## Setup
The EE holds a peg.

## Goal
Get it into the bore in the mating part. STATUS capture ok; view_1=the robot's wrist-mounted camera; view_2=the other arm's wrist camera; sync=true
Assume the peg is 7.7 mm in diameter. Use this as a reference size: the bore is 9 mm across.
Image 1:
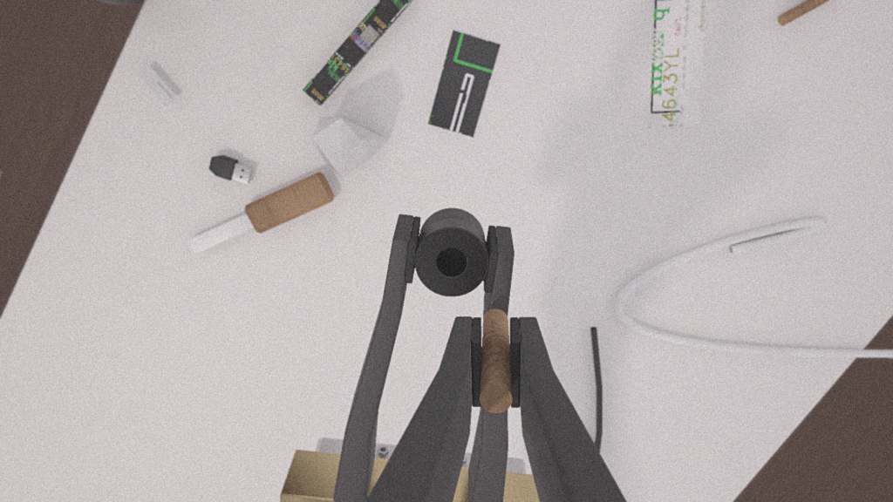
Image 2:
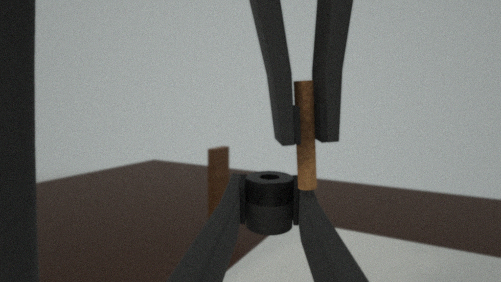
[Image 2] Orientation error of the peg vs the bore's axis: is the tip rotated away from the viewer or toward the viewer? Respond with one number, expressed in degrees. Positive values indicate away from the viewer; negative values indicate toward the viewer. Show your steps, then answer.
If it were straight, the peg would be seen about 73° from end-on
It's seen about 72° from end-on
Its tail end leans 73 - 72 = 1° toward the viewer, so its tip points away from the viewer
Final answer: 1
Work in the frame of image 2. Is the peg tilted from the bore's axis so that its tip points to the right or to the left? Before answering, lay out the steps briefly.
Tip at (307, 187)
30 mm back along its center line: (304, 115)
If it were straight, that would be at (309, 115)
The difference has a component of 4.9 px to the left
At about 2.53 px/mm, that's 4.9 / 2.53 = 1.9 mm
Its tail end leans asin(1.9 / 30) = 4° that way, so its tip points to the right
Final answer: right
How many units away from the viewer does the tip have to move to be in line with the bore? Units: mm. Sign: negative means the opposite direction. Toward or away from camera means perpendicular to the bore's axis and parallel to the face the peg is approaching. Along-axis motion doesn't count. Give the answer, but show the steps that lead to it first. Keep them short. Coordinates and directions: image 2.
Image 2: tip at (307, 187), bore at (269, 176)
Image 1: tip at (495, 320), bore at (451, 263)
Let g be the gap along the axis, d the offset away from image 2's camera, and s the offset to the right in image 2
s ≈ 16.6 mm
In image 2 it looks -4.1 mm out along the axis: 0.96 g + 0.27 d - 0.02 s = -4.1
In image 1 it looks 17.5 mm out along the axis: 0.33 g - 0.93 d + 0.16 s = 17.5
Solving: g = 0.5 mm, d = -15.8 mm
Final answer: 15.8
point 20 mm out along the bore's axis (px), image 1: (451, 287)
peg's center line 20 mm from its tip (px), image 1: (495, 351)
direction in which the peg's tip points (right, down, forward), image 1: [0.07, -0.31, 0.95]
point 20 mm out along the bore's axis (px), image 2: (270, 134)
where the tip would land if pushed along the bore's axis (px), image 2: (307, 188)
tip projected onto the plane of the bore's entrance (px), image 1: (495, 319)
